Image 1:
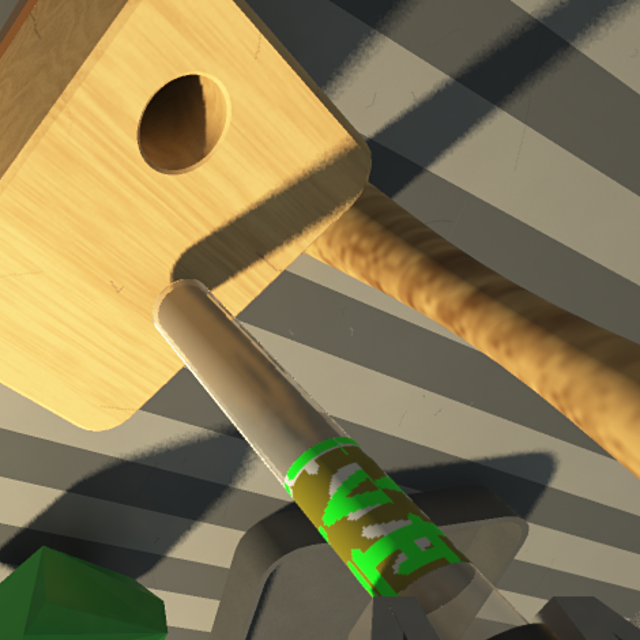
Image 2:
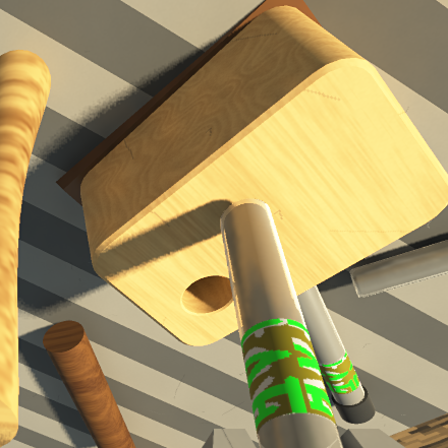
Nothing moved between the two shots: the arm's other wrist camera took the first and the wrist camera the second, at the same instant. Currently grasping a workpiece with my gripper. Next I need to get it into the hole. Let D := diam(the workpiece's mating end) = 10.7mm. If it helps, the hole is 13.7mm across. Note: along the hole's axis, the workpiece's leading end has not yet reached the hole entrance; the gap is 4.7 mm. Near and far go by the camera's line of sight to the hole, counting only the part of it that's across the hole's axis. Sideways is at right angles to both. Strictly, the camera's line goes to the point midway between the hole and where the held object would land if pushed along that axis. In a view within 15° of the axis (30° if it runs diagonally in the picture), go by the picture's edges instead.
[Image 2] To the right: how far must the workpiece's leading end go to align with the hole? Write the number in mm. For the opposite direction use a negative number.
-14.8
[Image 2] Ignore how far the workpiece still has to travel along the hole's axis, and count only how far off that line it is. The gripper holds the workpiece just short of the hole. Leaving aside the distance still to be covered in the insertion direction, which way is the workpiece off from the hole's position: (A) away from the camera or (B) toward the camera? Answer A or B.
B
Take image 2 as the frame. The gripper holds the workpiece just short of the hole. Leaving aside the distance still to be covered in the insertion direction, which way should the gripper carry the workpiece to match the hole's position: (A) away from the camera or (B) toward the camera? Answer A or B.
A
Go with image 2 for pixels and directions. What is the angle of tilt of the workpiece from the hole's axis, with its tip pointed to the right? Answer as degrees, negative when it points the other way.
7
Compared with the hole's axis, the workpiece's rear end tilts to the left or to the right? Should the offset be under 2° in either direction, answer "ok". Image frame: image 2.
left
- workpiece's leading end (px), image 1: (177, 304)
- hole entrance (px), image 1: (184, 125)
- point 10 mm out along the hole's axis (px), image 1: (204, 149)
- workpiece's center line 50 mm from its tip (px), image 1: (342, 492)
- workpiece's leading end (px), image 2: (244, 216)
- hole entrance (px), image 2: (208, 296)
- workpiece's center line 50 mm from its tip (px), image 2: (278, 359)
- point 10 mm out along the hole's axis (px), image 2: (217, 319)
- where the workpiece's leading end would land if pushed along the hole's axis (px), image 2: (238, 206)
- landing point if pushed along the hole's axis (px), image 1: (170, 290)
